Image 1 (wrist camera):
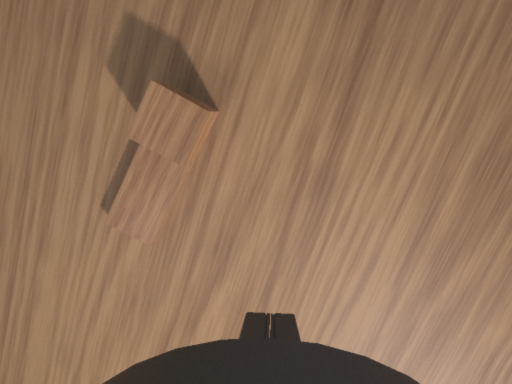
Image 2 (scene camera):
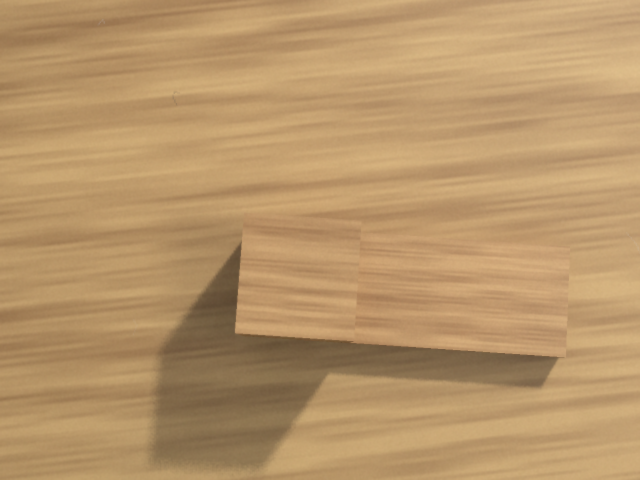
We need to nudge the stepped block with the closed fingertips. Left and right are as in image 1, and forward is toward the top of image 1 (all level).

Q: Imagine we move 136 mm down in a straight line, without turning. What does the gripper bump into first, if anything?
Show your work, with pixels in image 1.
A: Path of the gripper's tip: (269, 333) to (272, 215)
Height above the table: 173 mm to 37 mm
Nothing is in the way.
Answer: Nothing
